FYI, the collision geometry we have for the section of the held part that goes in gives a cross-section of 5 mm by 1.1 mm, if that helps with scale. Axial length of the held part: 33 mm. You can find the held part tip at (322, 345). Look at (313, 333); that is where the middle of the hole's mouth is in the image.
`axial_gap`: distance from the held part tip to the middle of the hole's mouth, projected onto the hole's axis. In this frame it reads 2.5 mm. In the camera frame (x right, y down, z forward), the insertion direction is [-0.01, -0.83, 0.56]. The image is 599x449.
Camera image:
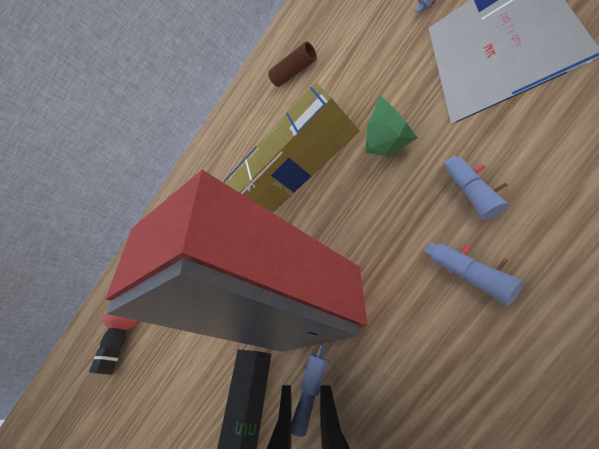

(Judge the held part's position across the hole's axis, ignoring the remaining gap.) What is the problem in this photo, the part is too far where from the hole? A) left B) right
B
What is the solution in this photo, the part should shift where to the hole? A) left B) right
A
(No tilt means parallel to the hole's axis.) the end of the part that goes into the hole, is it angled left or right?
right
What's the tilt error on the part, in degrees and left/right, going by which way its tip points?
20.2° right
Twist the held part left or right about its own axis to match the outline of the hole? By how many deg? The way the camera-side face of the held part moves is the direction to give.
Unclear from this view: probably between 25.0° left and 15.0° right. A closer look or another angle would help.
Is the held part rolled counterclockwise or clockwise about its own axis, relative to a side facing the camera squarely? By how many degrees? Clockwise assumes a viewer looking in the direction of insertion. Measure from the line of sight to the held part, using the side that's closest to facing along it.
Unclear from this view: probably between 5.0° clockwise and 35.0° counterclockwise. A closer look or another angle would help.
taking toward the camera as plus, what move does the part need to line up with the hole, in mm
+10.3 mm
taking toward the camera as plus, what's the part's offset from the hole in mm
-10.3 mm
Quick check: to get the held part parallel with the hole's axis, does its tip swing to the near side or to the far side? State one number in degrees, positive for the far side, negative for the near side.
16.5
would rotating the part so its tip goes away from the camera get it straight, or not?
yes
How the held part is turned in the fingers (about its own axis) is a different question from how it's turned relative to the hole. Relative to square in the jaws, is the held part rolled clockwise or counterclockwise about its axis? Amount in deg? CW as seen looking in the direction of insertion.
Can't tell exactly from this view: probably between 14.0° counterclockwise and 54.0° counterclockwise. I'd look again from closer, or from another side.
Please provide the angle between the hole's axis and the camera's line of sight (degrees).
75.9
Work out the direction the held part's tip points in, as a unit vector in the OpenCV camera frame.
[0.32, -0.91, 0.27]
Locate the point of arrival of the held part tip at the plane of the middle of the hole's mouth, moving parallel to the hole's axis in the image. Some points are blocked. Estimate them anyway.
(322, 339)
